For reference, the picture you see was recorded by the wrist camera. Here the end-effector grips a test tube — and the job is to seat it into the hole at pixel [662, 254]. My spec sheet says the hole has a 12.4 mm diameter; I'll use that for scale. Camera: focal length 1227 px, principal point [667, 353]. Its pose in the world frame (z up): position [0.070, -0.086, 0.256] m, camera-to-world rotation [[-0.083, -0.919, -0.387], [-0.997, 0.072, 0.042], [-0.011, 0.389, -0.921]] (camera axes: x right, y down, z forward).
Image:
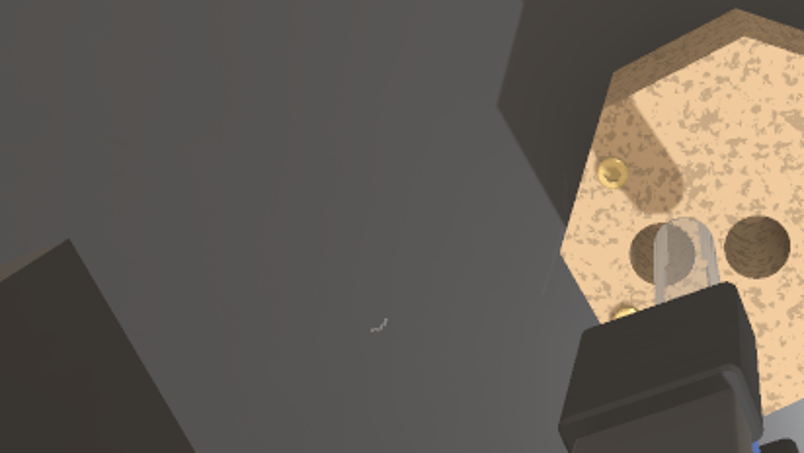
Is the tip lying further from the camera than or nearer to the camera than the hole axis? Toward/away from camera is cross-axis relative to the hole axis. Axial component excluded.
nearer

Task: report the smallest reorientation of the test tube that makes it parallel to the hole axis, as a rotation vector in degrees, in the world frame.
[-1, 0, 0]

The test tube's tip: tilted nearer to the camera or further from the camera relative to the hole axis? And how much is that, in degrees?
0°

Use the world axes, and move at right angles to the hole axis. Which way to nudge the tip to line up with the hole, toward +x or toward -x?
-x

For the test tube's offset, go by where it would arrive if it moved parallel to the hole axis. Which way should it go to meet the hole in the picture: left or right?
Left

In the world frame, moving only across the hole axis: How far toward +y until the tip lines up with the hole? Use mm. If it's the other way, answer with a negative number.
4.5

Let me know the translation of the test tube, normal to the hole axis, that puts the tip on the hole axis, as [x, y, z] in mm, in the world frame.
[-5.6, 4.5, 0.0]

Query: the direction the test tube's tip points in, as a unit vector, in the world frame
[0.00, 0.02, -1.00]

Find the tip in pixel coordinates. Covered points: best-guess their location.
[684, 244]

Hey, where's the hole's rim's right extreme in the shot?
[695, 255]

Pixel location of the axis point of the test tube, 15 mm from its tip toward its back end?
[686, 272]

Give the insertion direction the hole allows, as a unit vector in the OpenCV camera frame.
[0.01, -0.39, 0.92]

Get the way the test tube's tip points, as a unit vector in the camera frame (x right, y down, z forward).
[-0.01, -0.38, 0.92]

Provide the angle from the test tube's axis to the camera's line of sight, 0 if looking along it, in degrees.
18

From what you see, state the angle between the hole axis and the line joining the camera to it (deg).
18

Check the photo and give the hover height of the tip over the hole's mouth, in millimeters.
12.5

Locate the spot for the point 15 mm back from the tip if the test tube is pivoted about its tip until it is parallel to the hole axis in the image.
[684, 273]

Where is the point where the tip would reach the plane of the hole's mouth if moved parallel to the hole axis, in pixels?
[683, 224]

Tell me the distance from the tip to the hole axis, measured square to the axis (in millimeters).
7.1
